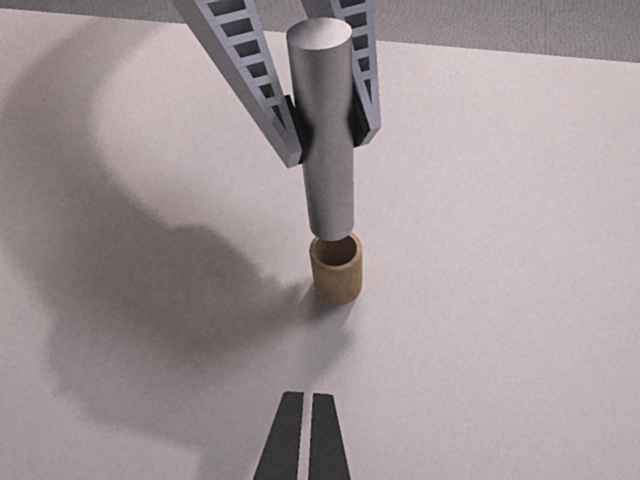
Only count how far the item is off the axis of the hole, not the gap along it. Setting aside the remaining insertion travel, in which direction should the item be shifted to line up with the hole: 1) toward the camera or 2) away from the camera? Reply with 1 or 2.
1
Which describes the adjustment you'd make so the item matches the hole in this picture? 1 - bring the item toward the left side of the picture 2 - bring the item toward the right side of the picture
2
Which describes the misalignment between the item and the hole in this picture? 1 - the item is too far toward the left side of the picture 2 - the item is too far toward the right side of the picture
1
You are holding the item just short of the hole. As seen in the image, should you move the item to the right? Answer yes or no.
Yes
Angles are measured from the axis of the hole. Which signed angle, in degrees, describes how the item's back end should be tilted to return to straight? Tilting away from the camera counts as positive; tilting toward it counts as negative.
-3°
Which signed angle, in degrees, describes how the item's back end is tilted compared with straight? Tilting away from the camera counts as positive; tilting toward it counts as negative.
+3°
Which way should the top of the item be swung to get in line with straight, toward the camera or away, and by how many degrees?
Toward the camera, 3°
